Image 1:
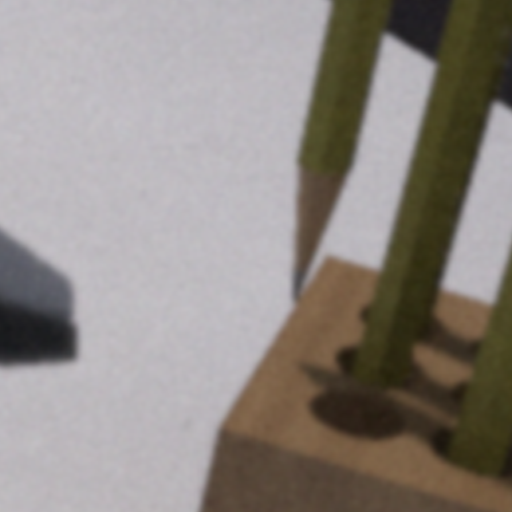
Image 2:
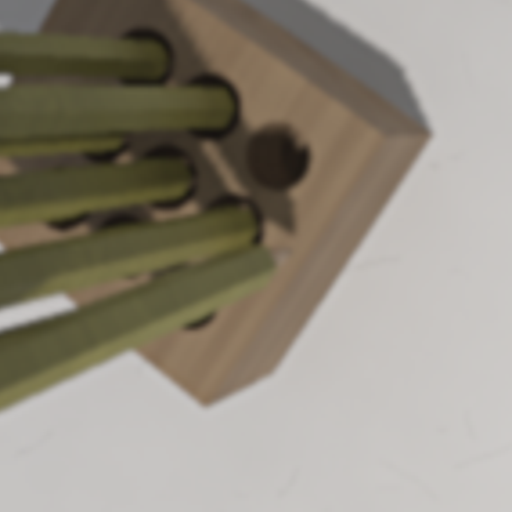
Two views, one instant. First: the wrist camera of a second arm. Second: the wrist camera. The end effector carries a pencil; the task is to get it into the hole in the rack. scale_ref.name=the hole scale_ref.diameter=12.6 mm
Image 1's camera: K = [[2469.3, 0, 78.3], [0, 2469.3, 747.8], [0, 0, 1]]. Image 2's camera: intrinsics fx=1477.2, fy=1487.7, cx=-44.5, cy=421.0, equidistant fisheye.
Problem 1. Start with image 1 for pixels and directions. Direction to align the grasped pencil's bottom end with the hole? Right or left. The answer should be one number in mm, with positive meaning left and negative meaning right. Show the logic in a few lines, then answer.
Leading end at [293, 301], hole at [357, 415]
Gap along the axis ≈ 7.5 mm
Pushed straight in, it lands at [280, 353]
Its miss has a component of 89.6 px left
Scale that way ≈ 7.89 px/mm
Offset = 89.6 / 7.89 = 11.4 mm
Answer: -11.4
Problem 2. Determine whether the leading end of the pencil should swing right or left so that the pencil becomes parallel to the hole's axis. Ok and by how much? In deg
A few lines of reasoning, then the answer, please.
Leading end at [293, 301]
30 mm back along its center line: [345, 71]
If it were straight, that would be at [350, 75]
The difference has a component of 5.8 px left
At about 8.29 px/mm, that's 5.8 / 8.29 = 0.7 mm
Its tail end leans asin(0.7 / 30) = 1° that way, so its leading end points right
Answer: Left, 1°
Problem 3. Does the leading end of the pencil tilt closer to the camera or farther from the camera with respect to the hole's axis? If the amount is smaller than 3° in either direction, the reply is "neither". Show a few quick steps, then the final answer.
Leading end at [293, 301]
30 mm back along its center line: [345, 71]
If it were straight, that would be at [350, 75]
The difference has a component of 2.5 px farther from the camera
At about 2.72 px/mm, that's 2.5 / 2.72 = 0.9 mm
Its tail end leans asin(0.9 / 30) = 2° that way, so its leading end points closer to the camera
Answer: neither
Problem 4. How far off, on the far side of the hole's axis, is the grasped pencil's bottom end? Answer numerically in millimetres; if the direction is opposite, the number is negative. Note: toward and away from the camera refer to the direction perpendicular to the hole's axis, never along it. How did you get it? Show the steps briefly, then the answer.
Image 1: leading end at [293, 301], hole at [357, 415]
Image 2: leading end at [289, 250], hole at [278, 156]
Let g be the gap along the axis, d the offset away from image 1's camera, and s the offset to the right in image 1
s ≈ -11.4 mm
In image 1 it looks 11.9 mm out along the axis: 0.9 g + 0.43 d + 0.01 s = 11.9
In image 2 it looks 16.4 mm across the axis (down is positive): 0.83 d - 0.56 s = 16.4
Solving: g = 7.6 mm, d = 12.1 mm
Answer: 12.1
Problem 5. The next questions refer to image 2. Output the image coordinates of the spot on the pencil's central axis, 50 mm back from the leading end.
[183, 295]
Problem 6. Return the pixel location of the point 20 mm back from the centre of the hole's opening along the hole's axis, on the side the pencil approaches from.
[240, 160]
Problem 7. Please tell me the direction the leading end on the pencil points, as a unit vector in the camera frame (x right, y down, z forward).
[0.50, -0.23, 0.83]
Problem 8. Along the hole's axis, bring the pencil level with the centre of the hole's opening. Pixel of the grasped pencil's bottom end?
[301, 247]
